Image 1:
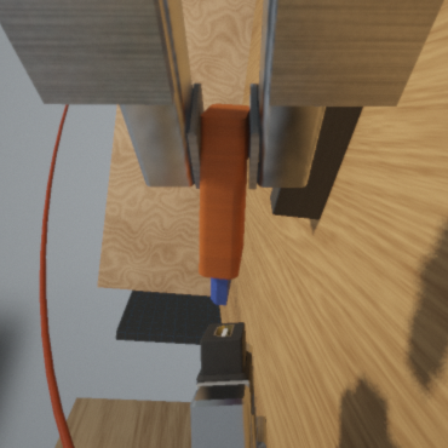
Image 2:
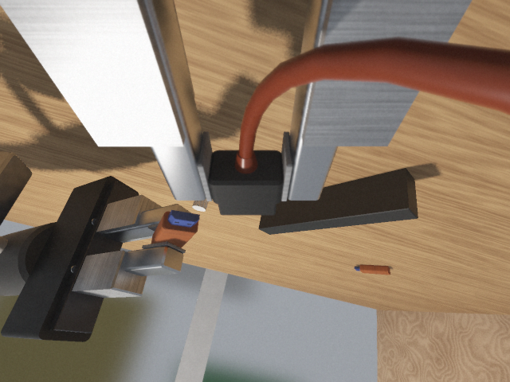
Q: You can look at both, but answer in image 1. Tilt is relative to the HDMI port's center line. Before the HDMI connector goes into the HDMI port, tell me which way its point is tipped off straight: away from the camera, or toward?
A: Away

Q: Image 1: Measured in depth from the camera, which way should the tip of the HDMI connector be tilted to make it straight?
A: Toward the camera

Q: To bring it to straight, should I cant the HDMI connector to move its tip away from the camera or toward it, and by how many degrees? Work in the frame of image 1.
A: Tip toward the camera, 28°

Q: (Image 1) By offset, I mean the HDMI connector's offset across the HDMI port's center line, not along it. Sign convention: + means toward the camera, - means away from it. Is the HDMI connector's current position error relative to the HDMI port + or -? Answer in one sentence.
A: The error is +.

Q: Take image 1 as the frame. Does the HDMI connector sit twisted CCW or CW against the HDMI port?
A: It sits twisted 3° CW.

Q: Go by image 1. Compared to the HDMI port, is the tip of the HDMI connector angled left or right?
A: Left.

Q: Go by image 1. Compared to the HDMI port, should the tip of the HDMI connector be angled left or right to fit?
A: Right.
